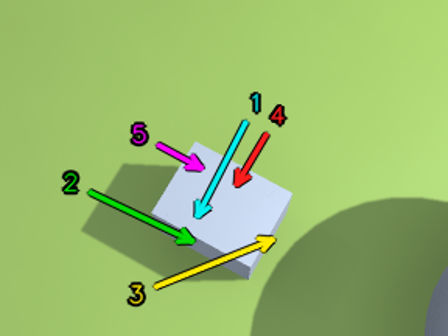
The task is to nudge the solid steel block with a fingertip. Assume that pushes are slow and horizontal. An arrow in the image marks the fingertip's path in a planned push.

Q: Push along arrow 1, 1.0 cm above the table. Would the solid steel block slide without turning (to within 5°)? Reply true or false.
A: false
